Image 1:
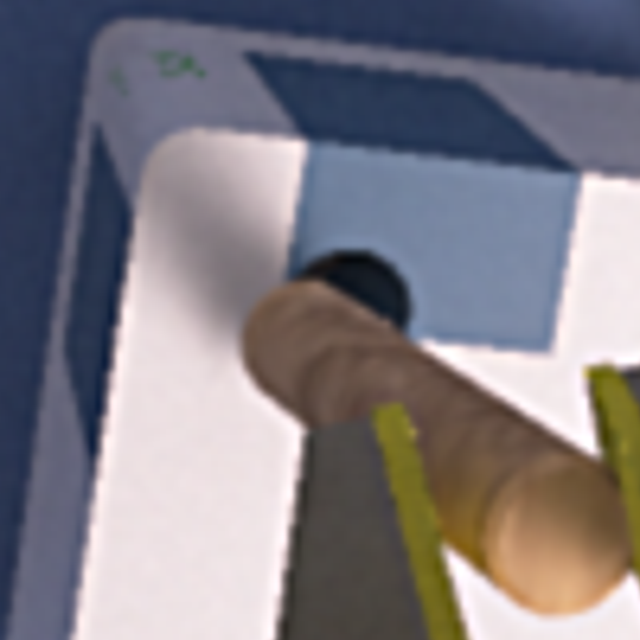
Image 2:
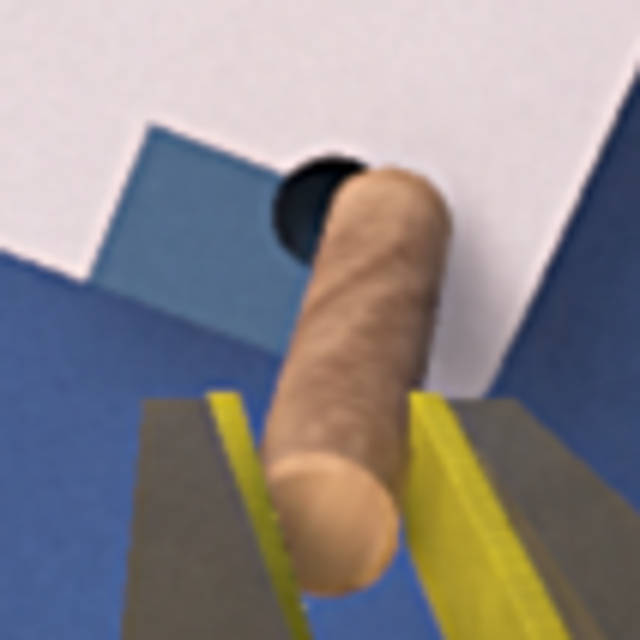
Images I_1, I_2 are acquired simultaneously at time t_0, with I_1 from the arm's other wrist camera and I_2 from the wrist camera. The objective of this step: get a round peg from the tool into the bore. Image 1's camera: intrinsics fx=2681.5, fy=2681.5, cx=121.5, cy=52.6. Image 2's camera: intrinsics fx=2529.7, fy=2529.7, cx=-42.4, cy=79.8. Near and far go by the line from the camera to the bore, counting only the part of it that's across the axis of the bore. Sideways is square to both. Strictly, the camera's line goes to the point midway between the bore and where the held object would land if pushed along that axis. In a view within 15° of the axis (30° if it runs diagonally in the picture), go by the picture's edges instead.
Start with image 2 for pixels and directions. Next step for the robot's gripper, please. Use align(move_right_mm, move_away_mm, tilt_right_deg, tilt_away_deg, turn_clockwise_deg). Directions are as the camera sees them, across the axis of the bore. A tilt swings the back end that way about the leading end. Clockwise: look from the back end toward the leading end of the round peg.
align(-3.6, -0.3, 9, -1, 0)
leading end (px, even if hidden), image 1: [298, 341]
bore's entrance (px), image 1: [348, 311]
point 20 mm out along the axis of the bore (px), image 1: [412, 415]
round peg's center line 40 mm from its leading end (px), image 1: [549, 525]
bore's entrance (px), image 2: [333, 214]
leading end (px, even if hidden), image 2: [392, 220]
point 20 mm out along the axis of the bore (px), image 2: [349, 324]
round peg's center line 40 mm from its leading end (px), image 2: [322, 510]
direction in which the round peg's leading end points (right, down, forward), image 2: [0.24, -0.30, 0.92]
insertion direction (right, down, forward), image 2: [0.10, -0.26, 0.96]
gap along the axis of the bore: 2 mm
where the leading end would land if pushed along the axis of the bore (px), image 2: [389, 209]
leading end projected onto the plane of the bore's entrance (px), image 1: [292, 331]
